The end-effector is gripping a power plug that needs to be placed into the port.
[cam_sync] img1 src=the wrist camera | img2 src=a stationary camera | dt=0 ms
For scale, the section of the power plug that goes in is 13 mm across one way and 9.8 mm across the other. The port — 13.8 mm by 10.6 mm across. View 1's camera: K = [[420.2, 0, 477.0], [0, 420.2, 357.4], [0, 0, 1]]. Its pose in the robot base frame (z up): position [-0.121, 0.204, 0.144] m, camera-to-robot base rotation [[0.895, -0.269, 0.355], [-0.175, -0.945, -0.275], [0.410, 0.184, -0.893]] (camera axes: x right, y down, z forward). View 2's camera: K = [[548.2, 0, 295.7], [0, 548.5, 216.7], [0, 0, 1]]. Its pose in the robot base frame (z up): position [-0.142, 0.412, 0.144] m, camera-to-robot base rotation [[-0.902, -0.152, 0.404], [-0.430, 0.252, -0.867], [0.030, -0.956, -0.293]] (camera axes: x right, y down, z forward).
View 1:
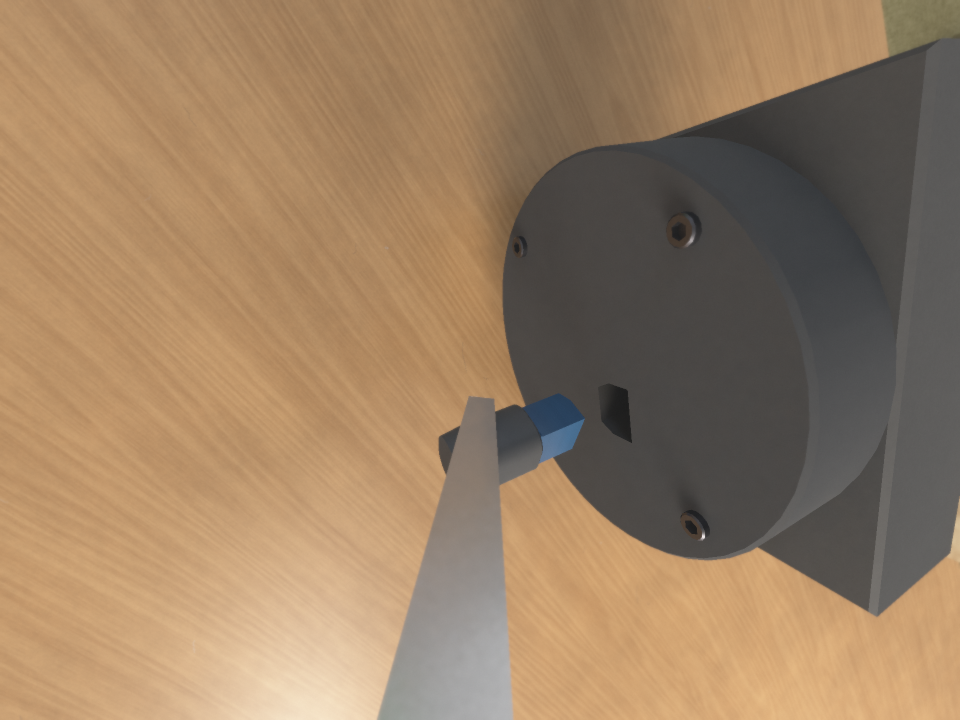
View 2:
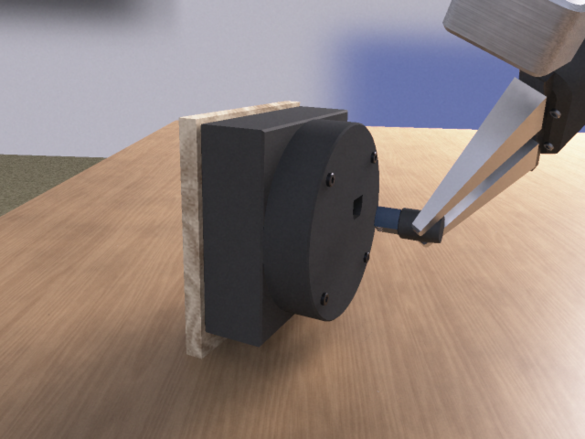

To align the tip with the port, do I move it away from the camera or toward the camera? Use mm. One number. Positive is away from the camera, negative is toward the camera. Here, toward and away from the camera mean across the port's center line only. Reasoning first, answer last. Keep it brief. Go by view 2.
View 2: tip at (377, 219), port at (357, 207)
View 1: tip at (567, 418), port at (614, 410)
Let g be the gap along the axis, d the offset away from view 2's camera, and s the offset downward in view 2
s ≈ 4.2 mm
In view 2 it looks 10.7 mm out along the axis: 0.95 g + 0.3 d = 10.7
In view 1 it looks -2.4 mm across the axis (down is positive): 0.66 d - 0.75 s = -2.4
Solving: g = 10.9 mm, d = 1.1 mm
Answer: -1.1

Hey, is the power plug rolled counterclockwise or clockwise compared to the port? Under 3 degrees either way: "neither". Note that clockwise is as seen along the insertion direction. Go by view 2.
clockwise

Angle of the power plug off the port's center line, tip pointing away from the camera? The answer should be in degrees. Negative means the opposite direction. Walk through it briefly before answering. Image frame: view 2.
If it were straight, the power plug would be seen about 75° from end-on
It's seen about 76° from end-on
Its rear end leans 76 - 75 = 1° away from the camera, so its tip points toward the camera
Answer: -1

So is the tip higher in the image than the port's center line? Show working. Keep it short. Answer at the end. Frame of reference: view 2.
Tip at (377, 219), port at (357, 207)
Gap along the axis ≈ 10.9 mm
Pushed straight in, it lands at (356, 216)
Its miss has a component of 8.3 px down in the image
Scale that way ≈ 1.98 px/mm
Offset = 8.3 / 1.98 = 4.2 mm
Answer: no

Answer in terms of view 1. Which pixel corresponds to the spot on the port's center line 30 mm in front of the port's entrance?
(508, 452)

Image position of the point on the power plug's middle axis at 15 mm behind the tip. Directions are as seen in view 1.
(514, 440)

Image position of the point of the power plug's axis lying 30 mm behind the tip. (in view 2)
(438, 228)

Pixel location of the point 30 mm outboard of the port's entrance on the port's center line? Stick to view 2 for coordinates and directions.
(416, 216)

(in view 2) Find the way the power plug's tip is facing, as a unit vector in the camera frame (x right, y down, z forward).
[-0.91, -0.14, 0.38]

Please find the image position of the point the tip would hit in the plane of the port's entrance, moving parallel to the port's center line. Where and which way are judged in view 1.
(602, 404)
